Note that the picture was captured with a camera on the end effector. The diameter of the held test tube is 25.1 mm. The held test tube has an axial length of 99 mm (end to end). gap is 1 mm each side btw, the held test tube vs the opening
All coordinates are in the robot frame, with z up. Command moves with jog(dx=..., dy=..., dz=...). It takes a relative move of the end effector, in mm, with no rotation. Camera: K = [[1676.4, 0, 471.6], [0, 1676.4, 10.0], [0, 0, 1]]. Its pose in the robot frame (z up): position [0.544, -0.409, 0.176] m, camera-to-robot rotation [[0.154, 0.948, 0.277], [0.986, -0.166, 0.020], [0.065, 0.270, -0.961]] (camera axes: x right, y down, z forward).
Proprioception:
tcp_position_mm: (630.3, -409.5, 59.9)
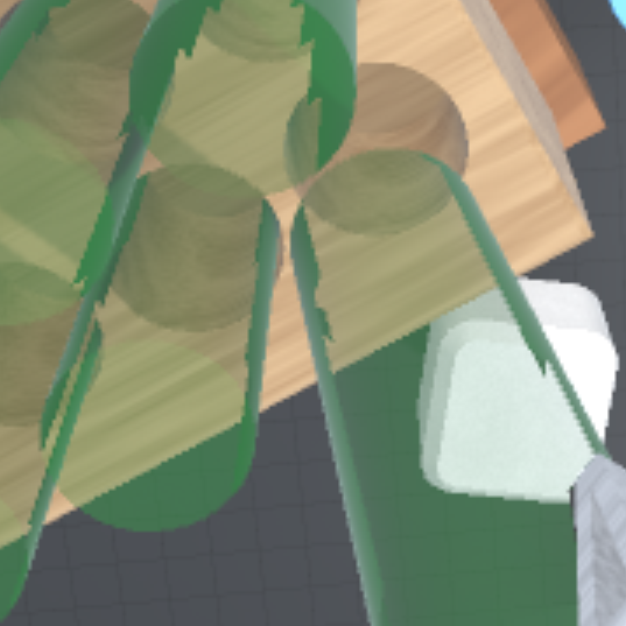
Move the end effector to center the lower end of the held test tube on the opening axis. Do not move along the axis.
jog(dx=-0.7, dy=-0.8, dz=0.0)
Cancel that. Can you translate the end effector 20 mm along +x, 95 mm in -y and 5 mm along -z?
jog(dx=20.0, dy=-95.0, dz=-5.0)
